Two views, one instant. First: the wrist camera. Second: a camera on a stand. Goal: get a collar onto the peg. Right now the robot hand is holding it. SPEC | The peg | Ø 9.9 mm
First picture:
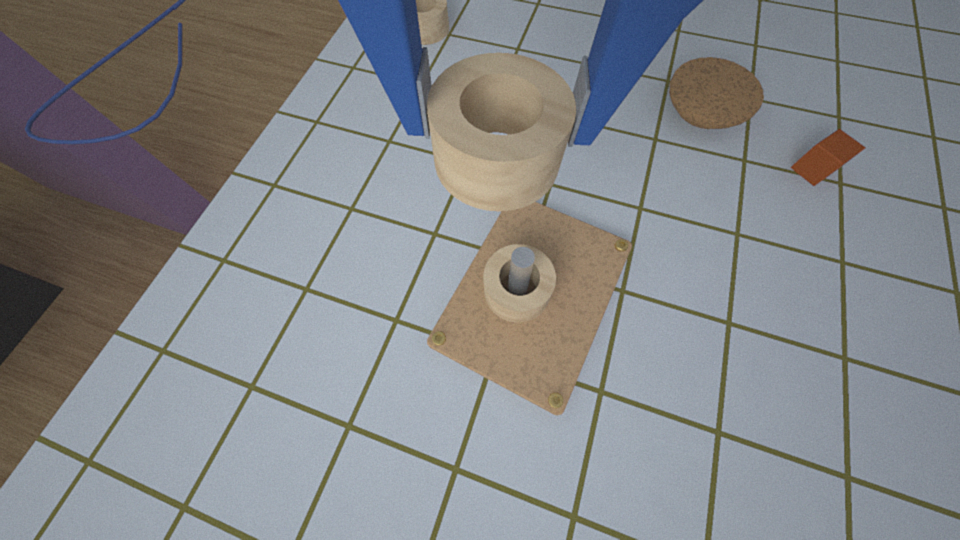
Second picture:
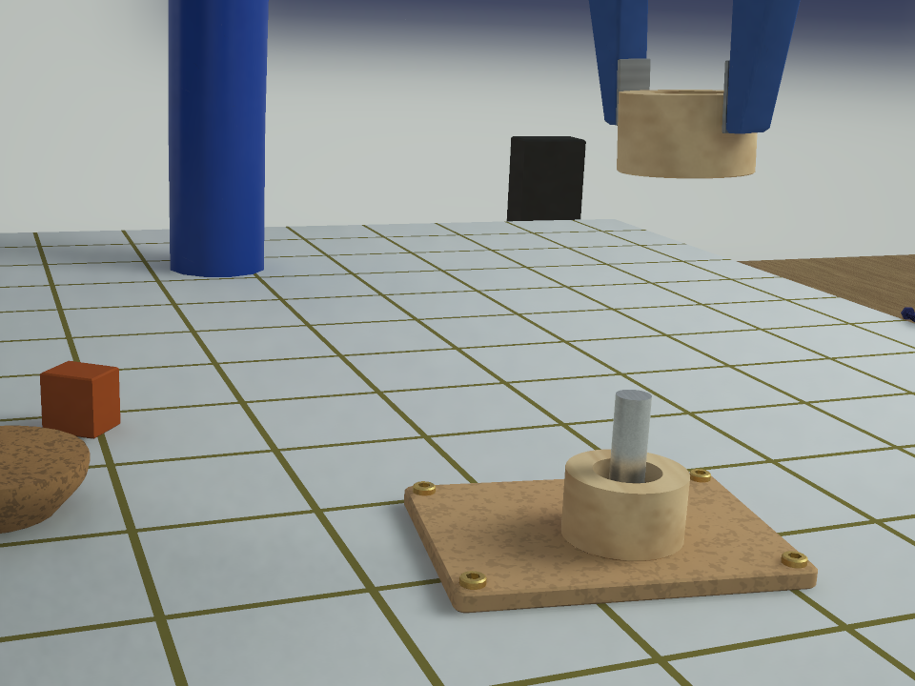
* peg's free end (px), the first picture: (522, 257)
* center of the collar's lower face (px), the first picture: (496, 159)
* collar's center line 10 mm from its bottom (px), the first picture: (499, 132)
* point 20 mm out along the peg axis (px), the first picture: (526, 234)
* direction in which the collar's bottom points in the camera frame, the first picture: [-0.02, 0.42, 0.91]
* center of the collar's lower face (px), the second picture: (685, 171)
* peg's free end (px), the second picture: (633, 394)
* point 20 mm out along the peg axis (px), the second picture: (639, 323)
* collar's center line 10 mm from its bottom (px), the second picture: (686, 131)
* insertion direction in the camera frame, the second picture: [-0.04, 0.96, 0.26]
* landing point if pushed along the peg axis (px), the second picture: (664, 406)
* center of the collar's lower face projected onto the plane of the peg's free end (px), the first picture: (495, 254)
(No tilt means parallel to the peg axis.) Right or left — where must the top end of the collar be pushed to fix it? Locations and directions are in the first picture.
It must be pushed to the left.
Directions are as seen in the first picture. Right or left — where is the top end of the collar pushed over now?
It is pushed over to the right.
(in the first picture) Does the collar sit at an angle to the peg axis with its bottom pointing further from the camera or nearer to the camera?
nearer
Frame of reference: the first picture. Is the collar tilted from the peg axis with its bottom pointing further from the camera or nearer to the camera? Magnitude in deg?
2 degrees nearer
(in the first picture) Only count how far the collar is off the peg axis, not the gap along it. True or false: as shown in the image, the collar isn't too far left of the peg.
False
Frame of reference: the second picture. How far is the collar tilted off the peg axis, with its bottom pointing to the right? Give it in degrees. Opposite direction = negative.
3
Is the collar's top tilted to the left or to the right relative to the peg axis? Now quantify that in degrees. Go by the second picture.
3 degrees left
